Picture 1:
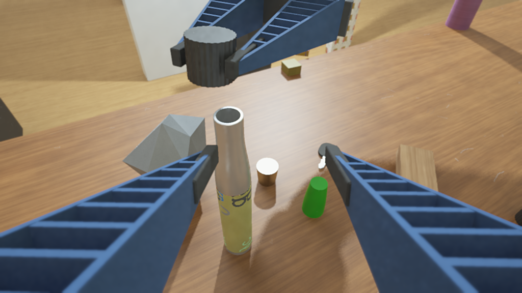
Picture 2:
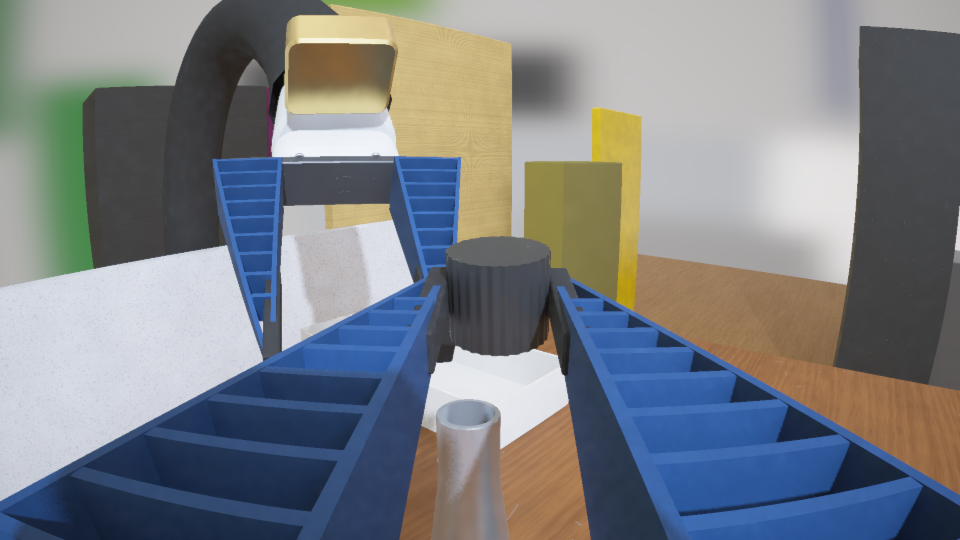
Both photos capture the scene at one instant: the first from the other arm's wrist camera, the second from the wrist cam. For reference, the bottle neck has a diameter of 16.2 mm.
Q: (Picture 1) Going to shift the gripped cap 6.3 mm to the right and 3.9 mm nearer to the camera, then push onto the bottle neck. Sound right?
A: Not yet. Tilt the gripped cap's top 4° to the left and 5° nearer to the camera, pivoting on its leading end. Then make that move, and slide it straight on.
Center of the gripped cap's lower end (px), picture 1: [211, 76]
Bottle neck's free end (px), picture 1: [228, 115]
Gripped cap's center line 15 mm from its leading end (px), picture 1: [210, 45]
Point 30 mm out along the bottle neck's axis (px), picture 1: [224, 63]
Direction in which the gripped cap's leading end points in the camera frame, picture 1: [-0.07, 0.78, 0.62]
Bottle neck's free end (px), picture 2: [468, 412]
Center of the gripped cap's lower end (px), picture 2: [499, 333]
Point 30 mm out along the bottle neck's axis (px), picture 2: [466, 296]
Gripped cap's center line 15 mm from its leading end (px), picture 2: [498, 272]
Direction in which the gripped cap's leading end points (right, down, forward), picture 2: [0.02, 0.95, 0.32]
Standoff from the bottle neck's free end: 21.2 mm
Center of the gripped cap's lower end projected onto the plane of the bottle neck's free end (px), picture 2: [498, 413]
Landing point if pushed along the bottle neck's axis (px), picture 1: [215, 111]
